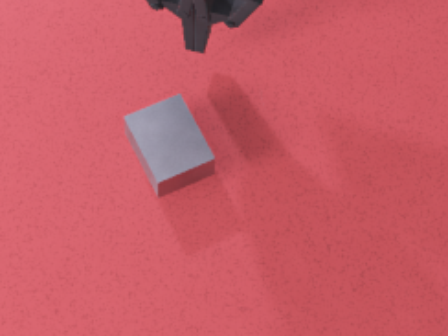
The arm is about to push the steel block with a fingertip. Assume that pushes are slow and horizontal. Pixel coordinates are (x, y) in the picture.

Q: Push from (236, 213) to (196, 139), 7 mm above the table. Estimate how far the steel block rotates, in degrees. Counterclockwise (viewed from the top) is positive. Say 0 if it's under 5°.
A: 41
